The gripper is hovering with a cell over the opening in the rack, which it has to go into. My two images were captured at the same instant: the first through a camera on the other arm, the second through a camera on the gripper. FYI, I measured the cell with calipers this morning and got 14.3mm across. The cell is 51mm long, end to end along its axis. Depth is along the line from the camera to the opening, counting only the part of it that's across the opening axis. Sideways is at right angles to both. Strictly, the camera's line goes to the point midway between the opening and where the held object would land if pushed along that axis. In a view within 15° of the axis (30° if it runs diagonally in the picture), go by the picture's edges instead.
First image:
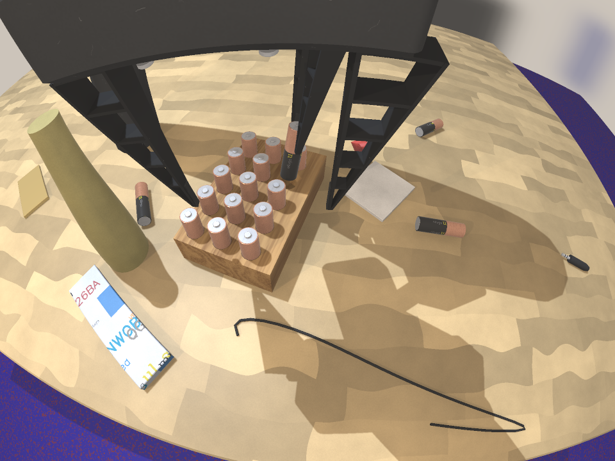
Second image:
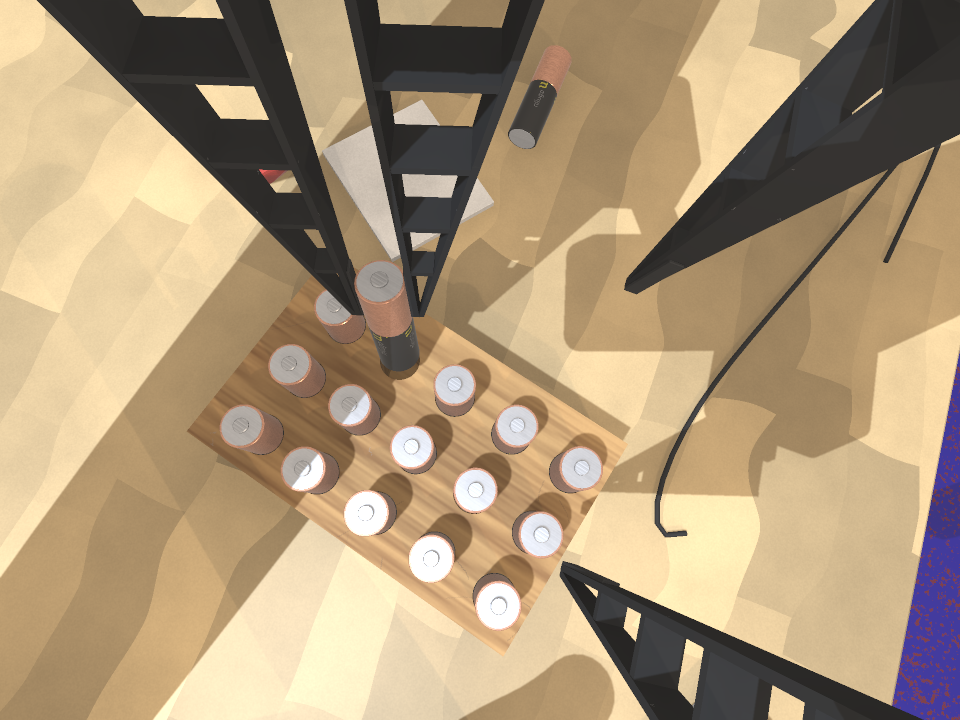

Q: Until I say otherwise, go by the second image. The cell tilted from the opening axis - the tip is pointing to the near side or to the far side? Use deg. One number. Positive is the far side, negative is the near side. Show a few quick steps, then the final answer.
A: Tip at (399,353)
50 mm back along its center line: (379,281)
If it were straight, that would be at (381,304)
The difference has a component of 23.8 px to the far side
At about 3.4 px/mm, that's 23.8 / 3.4 = 7.0 mm
Its upper end leans asin(7.0 / 50) = 8° that way, so its tip points to the near side
Final answer: -8
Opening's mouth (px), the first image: (288,183)
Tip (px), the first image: (288,175)
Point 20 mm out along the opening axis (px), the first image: (288,166)
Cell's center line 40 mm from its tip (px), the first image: (296,136)
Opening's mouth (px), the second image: (399,360)
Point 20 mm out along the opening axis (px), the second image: (394,345)
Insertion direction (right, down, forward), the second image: [-0.03, 0.25, 0.97]
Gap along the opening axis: 10.3 mm
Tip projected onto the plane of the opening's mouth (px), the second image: (402,360)
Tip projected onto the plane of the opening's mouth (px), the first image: (288,183)
